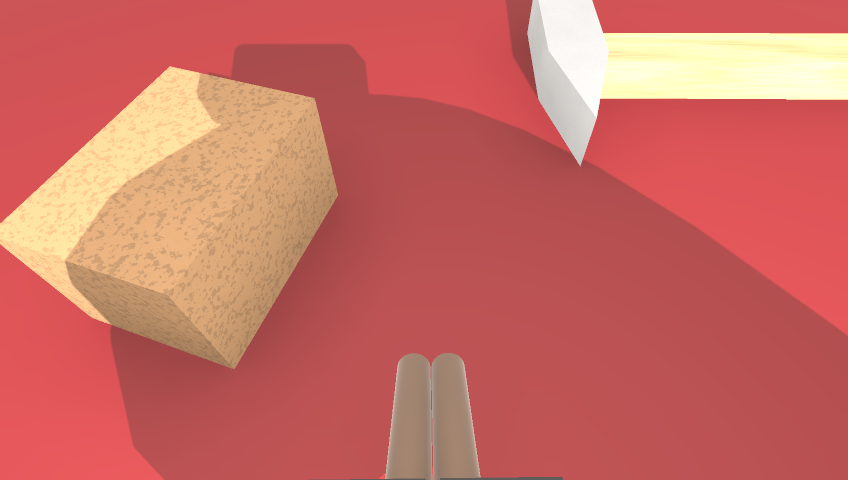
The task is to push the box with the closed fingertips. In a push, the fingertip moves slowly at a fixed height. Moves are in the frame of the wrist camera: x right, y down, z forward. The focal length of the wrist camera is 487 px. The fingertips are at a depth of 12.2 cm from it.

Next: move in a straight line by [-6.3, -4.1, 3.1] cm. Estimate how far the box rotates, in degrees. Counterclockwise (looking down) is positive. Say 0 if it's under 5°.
0

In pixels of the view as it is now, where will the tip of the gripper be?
[229, 219]
